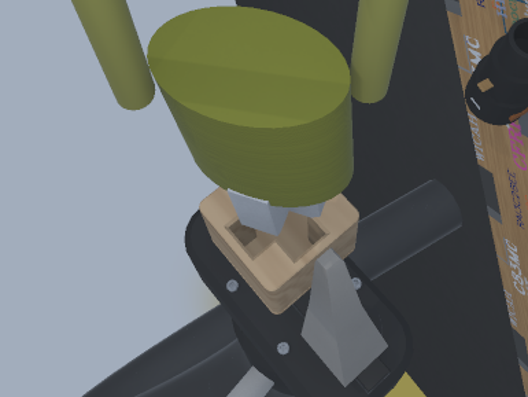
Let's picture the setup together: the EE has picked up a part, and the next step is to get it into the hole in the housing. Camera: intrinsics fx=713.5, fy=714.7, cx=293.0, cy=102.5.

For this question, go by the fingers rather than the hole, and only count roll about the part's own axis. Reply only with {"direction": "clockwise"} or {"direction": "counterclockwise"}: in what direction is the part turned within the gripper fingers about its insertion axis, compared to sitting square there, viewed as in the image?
{"direction": "clockwise"}

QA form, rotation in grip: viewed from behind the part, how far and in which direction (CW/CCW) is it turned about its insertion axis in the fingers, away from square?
23° CW

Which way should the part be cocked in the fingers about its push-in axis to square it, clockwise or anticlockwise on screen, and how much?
anticlockwise, 23°

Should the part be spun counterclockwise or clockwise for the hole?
Clockwise

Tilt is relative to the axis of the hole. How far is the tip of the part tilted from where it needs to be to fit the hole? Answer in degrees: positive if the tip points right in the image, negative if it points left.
+3°

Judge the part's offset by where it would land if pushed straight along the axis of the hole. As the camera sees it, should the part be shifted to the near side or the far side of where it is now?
the far side

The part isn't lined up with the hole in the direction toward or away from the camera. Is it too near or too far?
Too near

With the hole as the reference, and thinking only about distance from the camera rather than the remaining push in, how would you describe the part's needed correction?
Further from the camera

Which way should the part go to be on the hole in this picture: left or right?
left

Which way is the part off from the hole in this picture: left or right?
right

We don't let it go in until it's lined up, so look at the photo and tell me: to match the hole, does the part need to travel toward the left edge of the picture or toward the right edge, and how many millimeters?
Toward the left edge, 1.4 mm
